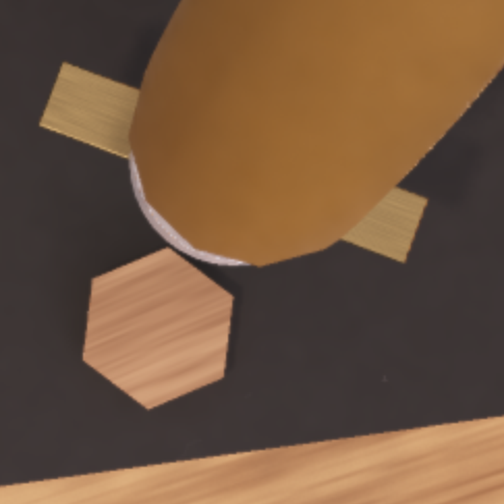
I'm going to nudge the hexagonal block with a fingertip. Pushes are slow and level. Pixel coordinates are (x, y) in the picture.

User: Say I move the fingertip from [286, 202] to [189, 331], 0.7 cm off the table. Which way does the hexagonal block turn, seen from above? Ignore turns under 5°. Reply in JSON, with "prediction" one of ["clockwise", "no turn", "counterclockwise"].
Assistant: {"prediction": "clockwise"}
